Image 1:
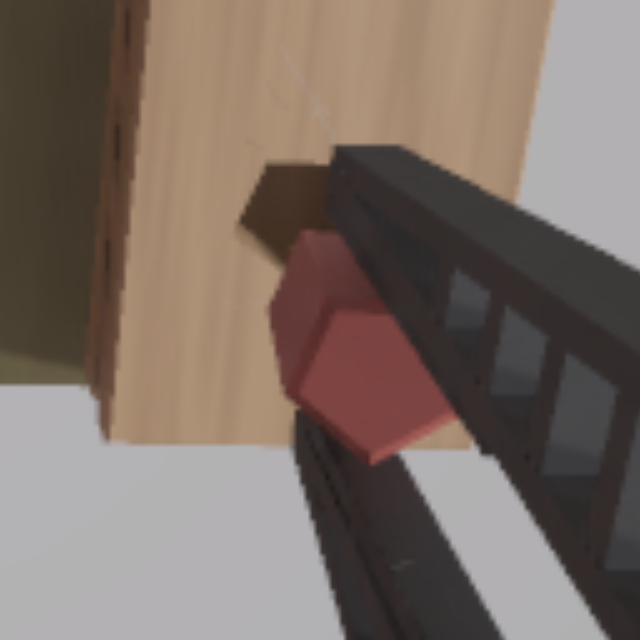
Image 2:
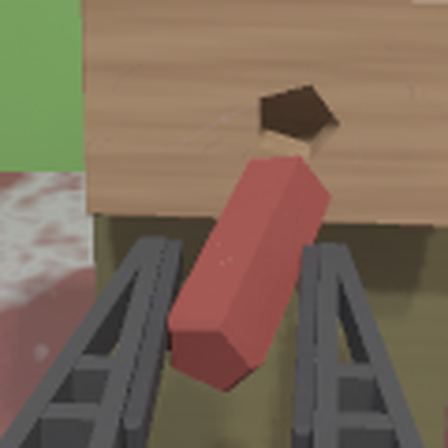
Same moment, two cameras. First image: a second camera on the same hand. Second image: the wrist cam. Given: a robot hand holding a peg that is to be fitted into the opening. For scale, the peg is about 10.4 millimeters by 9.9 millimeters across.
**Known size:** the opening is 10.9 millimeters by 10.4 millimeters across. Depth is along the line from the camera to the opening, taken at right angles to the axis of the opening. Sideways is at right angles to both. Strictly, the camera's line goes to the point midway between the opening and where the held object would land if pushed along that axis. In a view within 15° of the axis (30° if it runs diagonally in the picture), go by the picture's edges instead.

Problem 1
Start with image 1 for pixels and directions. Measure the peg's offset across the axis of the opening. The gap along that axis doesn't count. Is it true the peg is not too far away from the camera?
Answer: Yes
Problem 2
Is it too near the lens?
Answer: Yes
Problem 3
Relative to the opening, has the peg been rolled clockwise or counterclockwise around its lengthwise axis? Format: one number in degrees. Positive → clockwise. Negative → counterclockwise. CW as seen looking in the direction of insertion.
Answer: 0
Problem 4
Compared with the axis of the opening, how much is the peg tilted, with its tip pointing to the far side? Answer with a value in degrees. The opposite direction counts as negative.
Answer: 19
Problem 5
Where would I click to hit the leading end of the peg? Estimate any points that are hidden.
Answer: [341, 291]
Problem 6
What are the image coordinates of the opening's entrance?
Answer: [301, 216]
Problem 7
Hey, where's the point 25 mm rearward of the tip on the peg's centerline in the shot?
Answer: [376, 372]
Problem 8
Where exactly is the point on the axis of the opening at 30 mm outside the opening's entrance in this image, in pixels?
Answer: [417, 406]
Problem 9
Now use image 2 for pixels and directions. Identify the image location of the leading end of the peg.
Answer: [288, 183]
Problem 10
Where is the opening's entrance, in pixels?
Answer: [295, 123]
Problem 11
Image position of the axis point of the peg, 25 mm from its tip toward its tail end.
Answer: [212, 346]
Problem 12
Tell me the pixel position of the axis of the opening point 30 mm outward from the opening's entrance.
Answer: [286, 252]
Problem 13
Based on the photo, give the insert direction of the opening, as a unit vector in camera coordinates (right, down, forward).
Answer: [0.00, -0.30, 0.96]
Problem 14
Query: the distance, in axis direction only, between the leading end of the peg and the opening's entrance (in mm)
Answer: 14 mm
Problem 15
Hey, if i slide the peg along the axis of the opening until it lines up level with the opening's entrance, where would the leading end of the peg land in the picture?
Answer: [292, 128]
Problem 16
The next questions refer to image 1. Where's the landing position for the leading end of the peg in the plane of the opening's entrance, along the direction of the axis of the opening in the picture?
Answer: [293, 212]
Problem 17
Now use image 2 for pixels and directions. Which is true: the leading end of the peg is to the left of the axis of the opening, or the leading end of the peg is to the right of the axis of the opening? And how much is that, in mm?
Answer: 0 mm
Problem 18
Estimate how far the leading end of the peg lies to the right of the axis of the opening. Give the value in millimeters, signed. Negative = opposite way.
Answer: 0
